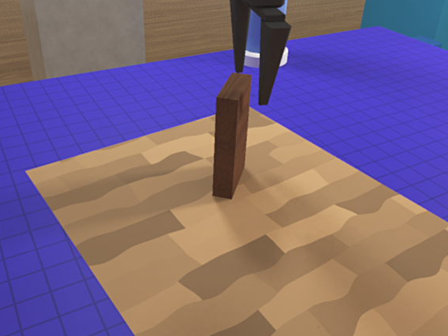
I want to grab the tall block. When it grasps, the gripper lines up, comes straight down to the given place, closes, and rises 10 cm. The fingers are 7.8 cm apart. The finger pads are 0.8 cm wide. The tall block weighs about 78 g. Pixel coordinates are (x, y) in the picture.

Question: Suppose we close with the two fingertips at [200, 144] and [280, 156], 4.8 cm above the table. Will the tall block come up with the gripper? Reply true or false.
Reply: true
